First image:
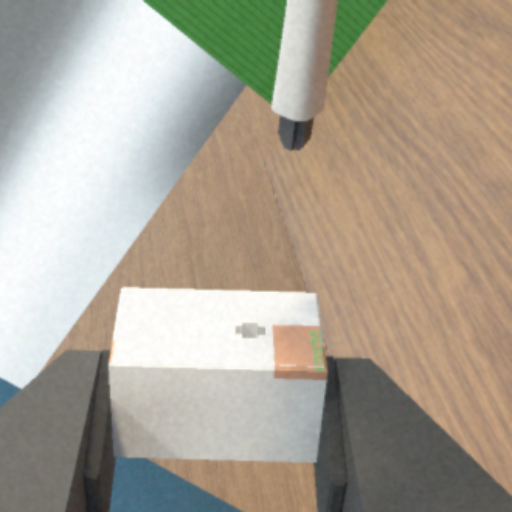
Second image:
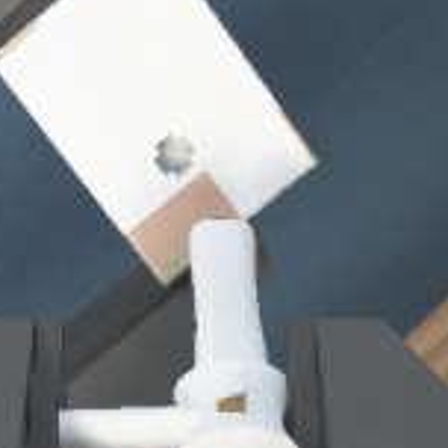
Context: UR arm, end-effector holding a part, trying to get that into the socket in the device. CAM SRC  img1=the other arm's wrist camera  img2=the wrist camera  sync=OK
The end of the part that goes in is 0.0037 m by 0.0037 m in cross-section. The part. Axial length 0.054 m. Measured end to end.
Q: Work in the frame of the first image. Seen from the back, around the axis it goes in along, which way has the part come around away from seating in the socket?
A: Clockwise

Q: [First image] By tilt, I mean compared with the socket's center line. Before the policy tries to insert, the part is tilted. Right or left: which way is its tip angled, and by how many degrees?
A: Left, 3 degrees

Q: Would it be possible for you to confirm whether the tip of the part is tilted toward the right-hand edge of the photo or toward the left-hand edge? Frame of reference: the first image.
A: It is tilted toward the left-hand edge.

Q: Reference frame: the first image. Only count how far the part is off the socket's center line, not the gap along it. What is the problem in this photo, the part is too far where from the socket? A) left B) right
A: B

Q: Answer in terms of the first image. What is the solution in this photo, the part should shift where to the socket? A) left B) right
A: A

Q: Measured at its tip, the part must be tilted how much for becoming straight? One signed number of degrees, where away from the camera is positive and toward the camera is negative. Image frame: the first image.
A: -8°

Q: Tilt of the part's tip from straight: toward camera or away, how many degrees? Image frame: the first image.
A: Away, 8°
